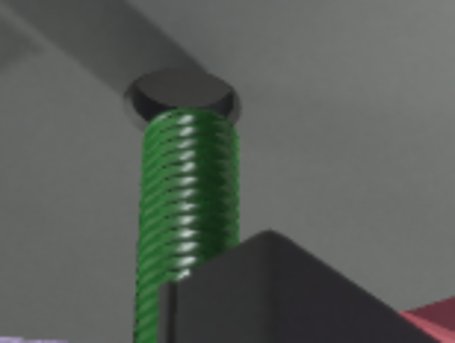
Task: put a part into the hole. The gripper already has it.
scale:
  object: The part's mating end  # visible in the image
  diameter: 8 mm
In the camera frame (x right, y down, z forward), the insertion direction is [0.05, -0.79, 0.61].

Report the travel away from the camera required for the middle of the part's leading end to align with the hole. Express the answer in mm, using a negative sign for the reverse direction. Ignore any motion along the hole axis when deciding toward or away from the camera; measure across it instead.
0.3

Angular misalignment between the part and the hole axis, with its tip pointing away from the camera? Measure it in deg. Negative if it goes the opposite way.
4

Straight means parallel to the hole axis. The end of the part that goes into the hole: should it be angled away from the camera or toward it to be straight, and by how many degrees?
Toward the camera, 4°

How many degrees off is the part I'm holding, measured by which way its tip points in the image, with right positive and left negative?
-2°

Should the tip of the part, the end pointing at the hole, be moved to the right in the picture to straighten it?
Yes

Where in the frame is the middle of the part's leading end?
(191, 137)

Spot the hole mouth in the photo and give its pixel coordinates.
(181, 106)

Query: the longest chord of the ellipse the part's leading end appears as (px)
95 px

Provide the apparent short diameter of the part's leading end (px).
63 px

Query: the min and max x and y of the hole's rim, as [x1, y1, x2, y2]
[130, 73, 233, 138]

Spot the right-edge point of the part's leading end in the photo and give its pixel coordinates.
(238, 139)

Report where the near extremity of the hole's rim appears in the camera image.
(183, 73)

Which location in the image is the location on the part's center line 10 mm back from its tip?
(188, 235)

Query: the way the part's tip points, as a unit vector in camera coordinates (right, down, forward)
[0.01, -0.74, 0.67]

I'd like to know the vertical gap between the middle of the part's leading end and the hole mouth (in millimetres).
3.4 mm

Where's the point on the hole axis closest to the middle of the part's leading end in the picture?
(179, 139)
